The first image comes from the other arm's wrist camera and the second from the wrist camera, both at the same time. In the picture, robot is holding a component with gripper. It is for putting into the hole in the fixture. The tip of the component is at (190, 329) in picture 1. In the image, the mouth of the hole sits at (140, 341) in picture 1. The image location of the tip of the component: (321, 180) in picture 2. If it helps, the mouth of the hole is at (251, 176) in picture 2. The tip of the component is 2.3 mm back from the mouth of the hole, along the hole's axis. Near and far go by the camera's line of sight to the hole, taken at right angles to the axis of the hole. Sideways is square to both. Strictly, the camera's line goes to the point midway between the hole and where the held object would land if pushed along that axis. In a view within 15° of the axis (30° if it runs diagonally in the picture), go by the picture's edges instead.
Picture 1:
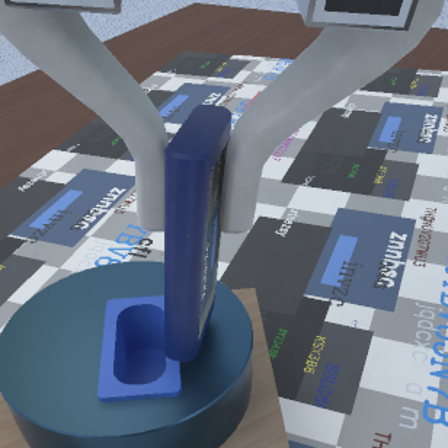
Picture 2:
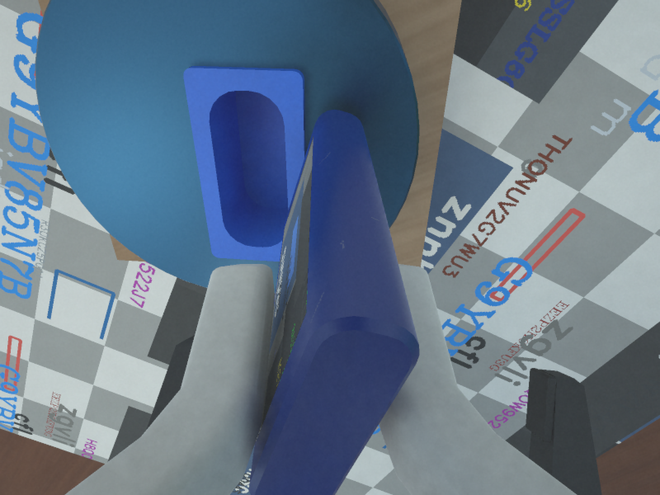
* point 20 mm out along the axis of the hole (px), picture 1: (129, 285)
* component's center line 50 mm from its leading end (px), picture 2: (322, 385)
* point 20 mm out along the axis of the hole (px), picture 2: (223, 225)
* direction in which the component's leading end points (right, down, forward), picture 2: [-0.02, -0.55, 0.84]
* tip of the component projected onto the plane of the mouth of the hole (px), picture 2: (322, 175)
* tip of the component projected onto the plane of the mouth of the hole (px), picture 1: (190, 335)
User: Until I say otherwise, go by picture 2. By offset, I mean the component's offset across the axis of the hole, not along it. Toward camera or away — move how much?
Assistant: 7 mm away from the camera.
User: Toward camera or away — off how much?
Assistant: 7 mm toward the camera.
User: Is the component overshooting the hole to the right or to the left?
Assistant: right
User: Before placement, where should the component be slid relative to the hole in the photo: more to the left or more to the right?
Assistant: It should be slid more to the left.
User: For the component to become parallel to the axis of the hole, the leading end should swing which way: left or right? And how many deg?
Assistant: right, 6 degrees
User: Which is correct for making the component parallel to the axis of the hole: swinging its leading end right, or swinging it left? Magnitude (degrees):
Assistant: right, 6 degrees
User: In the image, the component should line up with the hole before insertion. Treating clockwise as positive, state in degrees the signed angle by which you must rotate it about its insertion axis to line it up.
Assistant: -17°
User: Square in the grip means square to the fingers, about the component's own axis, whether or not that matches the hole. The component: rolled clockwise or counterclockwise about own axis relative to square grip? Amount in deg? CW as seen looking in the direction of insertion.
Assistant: clockwise, 17 degrees
